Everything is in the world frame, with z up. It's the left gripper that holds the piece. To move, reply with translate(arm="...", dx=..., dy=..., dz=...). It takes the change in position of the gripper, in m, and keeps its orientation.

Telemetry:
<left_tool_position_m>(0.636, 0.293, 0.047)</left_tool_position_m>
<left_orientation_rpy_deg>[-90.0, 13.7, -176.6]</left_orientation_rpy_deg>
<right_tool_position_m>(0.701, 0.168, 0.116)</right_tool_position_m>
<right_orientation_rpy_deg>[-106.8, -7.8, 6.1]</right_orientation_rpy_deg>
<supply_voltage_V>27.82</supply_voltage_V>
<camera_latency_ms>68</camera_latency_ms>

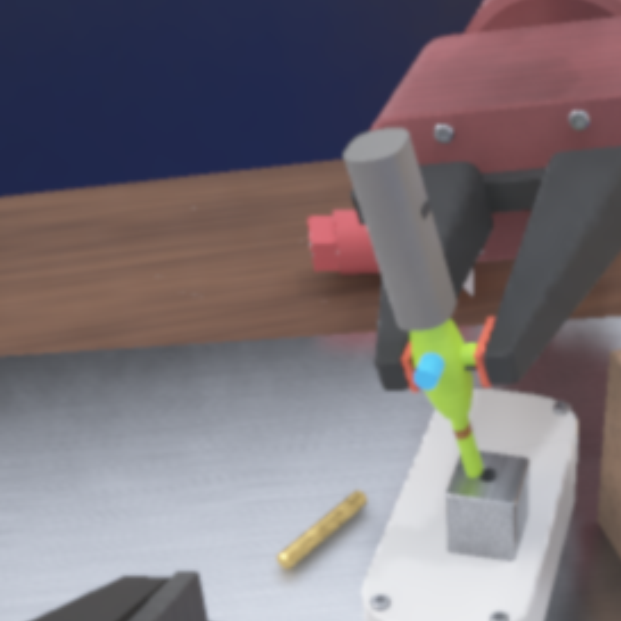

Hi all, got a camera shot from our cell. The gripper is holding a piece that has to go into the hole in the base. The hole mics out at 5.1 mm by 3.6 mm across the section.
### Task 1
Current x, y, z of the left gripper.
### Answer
(0.636, 0.293, 0.047)
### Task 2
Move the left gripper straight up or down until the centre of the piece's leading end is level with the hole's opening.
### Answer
translate(arm="left", dx=0.000, dy=0.000, dz=-0.001)
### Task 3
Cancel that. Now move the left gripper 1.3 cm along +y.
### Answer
translate(arm="left", dx=0.000, dy=0.013, dz=0.000)
